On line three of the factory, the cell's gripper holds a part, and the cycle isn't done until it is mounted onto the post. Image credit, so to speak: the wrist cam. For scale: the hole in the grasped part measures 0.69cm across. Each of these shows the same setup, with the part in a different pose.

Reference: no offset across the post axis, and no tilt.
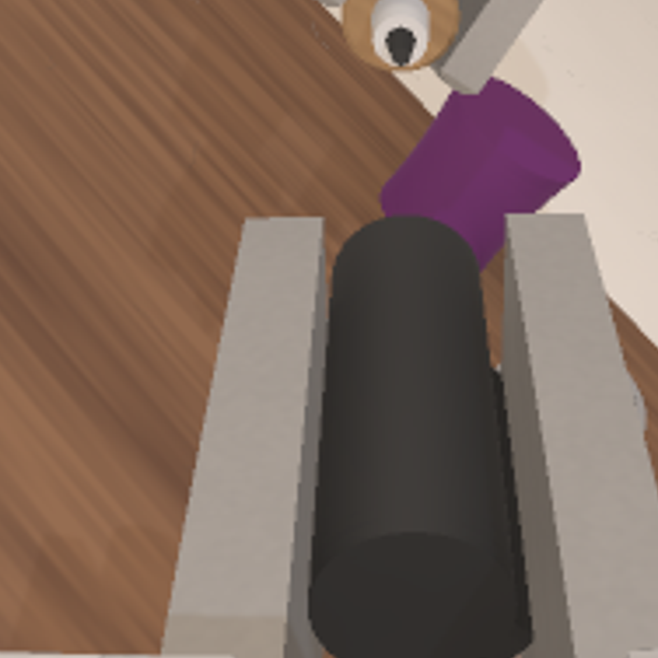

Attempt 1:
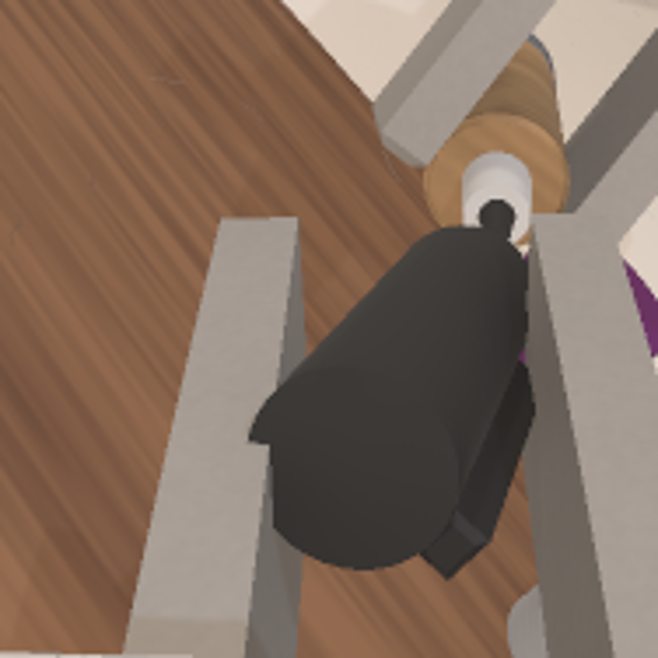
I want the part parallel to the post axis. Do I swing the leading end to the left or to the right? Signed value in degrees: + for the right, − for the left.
-8.5
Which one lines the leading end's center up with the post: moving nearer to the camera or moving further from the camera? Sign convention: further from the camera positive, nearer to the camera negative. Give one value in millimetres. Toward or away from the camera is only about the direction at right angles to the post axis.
1.3
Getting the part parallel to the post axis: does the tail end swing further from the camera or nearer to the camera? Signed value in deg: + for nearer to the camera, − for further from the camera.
-10.8
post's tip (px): (497, 239)

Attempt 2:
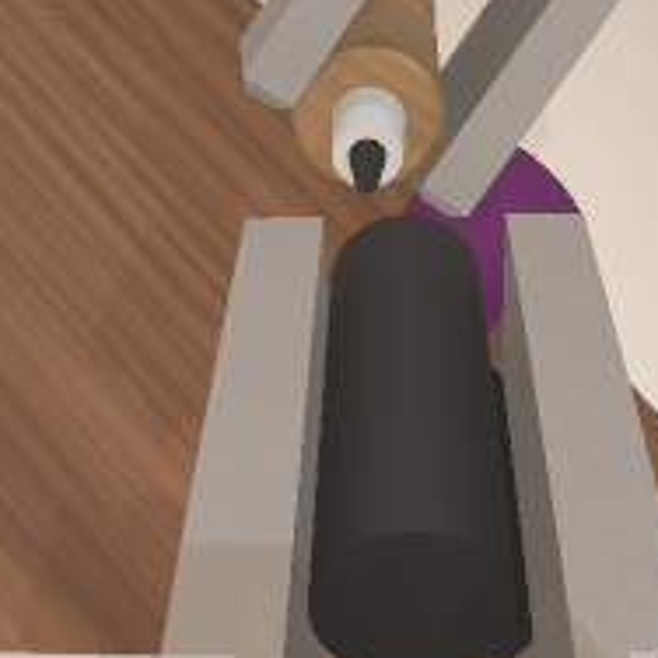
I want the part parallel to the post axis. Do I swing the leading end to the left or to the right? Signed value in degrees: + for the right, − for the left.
-0.1
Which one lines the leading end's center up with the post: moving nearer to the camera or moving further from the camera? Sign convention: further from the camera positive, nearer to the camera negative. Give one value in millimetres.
-2.1
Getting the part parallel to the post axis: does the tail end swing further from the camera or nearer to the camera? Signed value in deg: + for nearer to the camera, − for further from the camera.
0.0
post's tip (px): (366, 182)

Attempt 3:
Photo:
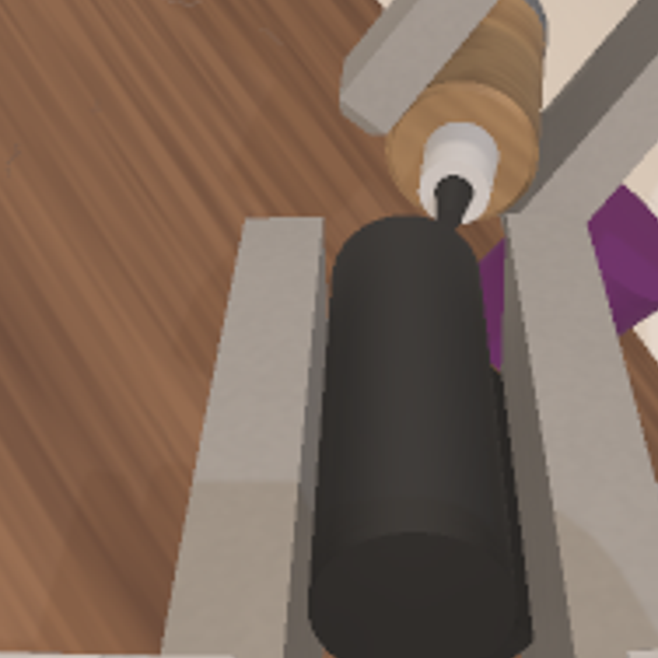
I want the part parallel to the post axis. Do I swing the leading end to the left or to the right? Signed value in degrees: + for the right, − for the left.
7.2
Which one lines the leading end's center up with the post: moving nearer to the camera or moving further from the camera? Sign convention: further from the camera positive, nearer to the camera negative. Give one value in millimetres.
-0.5
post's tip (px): (448, 220)

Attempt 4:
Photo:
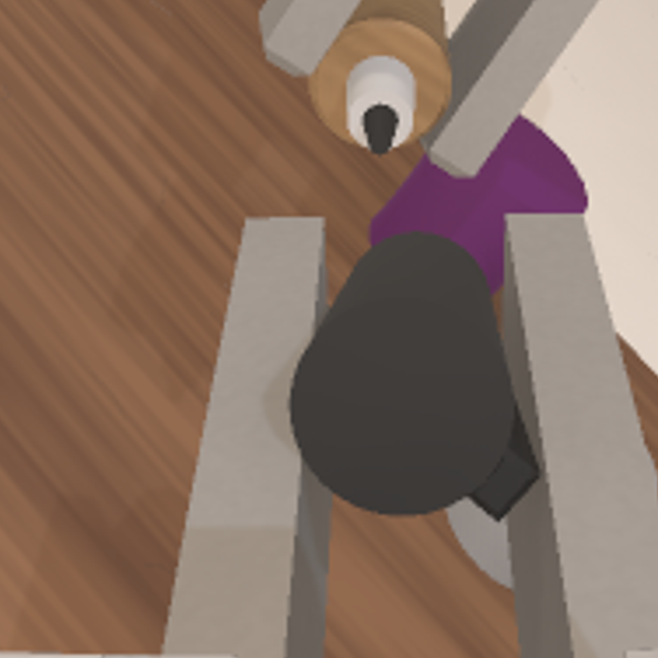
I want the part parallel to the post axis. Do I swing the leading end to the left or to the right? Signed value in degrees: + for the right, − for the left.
-2.2
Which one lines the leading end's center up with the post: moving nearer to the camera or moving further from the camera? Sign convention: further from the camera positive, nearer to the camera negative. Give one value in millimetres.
-3.2
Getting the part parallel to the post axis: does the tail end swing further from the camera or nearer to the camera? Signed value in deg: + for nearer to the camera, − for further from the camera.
-23.8
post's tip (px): (380, 144)

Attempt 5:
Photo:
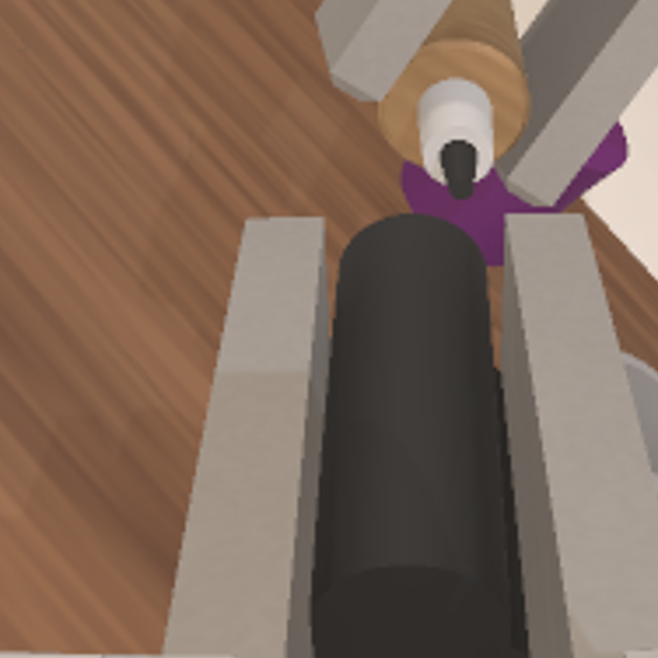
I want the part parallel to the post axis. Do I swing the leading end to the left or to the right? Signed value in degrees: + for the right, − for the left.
-1.0
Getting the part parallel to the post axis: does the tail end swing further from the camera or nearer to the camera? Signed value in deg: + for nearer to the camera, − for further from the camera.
-3.2
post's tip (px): (461, 189)

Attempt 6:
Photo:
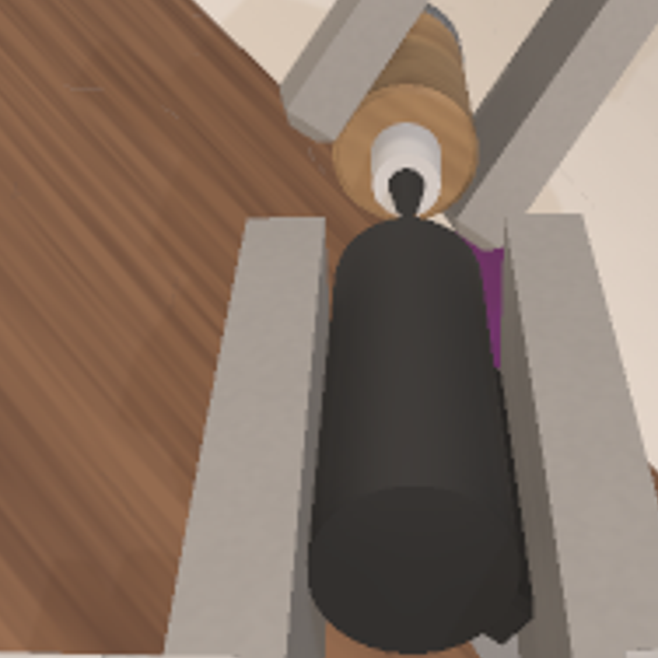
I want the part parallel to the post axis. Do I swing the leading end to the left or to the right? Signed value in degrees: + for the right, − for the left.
-0.1
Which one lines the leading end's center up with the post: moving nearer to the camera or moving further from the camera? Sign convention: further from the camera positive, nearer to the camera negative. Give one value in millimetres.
0.0
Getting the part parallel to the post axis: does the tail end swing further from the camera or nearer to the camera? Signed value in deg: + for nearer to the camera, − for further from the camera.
0.0
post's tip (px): (407, 207)
